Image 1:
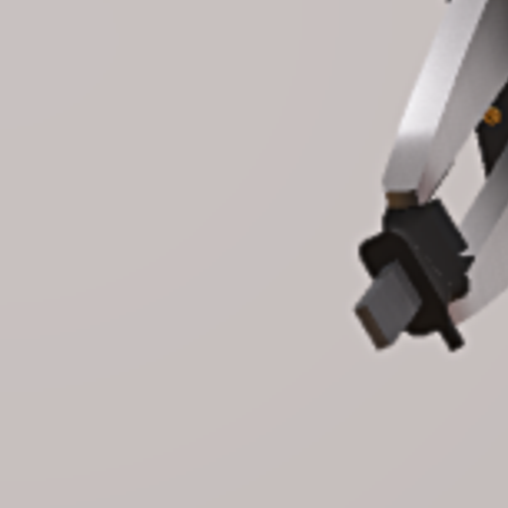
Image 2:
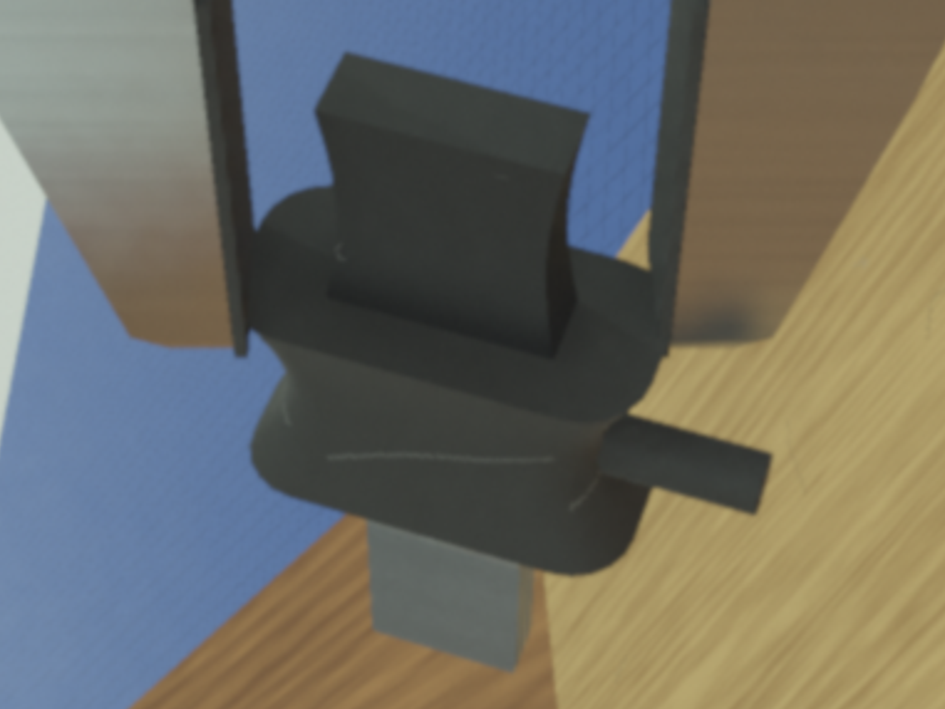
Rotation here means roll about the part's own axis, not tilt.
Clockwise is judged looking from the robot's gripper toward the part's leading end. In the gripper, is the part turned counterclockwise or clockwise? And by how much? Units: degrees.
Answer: Clockwise, 19.3°
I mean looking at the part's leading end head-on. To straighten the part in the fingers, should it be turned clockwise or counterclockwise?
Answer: Clockwise
